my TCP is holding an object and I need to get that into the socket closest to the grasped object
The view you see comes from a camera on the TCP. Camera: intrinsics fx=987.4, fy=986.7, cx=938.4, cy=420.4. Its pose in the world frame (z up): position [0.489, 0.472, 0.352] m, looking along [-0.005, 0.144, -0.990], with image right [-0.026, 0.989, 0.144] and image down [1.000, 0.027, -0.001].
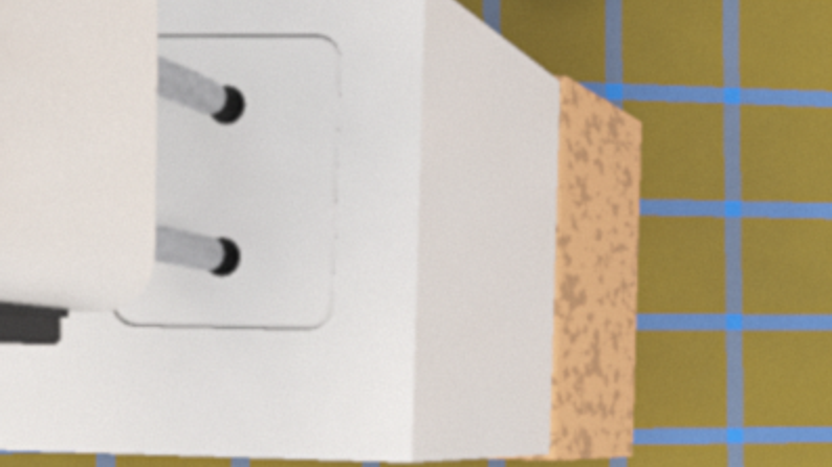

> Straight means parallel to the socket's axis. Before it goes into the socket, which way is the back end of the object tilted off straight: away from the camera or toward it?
The back end is tilted 5.4° toward the camera.
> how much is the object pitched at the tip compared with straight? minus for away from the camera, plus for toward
-5.4°
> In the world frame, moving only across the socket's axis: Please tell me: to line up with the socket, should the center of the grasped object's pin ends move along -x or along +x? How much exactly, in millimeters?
0 mm
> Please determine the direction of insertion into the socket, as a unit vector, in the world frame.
[0.00, 0.21, -0.98]
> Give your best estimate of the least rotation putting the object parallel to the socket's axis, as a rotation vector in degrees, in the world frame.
[5, -1, 0]
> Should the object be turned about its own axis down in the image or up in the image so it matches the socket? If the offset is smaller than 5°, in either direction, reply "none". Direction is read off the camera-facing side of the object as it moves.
none
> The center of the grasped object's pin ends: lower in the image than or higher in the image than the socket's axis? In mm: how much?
0 mm
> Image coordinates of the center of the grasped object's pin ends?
[209, 175]
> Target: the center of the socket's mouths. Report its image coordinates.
[224, 180]
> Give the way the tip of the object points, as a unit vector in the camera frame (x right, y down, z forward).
[-0.02, -0.02, 1.00]
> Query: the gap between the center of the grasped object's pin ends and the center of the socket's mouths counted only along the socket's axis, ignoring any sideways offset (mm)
2 mm
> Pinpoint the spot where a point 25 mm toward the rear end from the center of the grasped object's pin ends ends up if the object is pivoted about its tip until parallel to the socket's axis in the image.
[0, 110]
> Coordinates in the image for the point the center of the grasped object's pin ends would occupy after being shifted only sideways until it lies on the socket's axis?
[208, 176]
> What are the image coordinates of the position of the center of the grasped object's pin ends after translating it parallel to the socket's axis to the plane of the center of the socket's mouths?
[224, 180]
